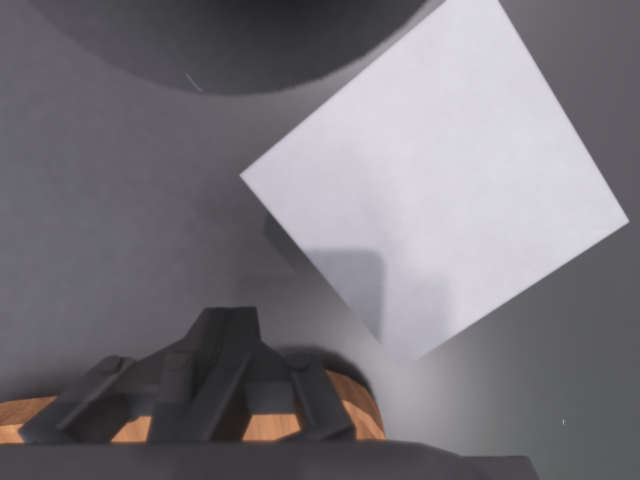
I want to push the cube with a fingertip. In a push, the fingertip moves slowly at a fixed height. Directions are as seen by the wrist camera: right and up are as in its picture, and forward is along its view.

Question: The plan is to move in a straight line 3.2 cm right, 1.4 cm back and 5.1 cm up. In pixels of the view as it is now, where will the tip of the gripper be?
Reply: [347, 130]

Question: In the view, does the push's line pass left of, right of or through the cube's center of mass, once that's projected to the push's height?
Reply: Left of it

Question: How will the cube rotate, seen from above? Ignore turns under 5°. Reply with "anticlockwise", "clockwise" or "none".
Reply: clockwise

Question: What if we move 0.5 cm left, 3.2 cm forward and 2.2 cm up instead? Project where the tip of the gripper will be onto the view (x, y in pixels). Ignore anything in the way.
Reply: [241, 243]

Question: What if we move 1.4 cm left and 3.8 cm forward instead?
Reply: [222, 299]

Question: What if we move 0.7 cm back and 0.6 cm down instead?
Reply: [226, 348]
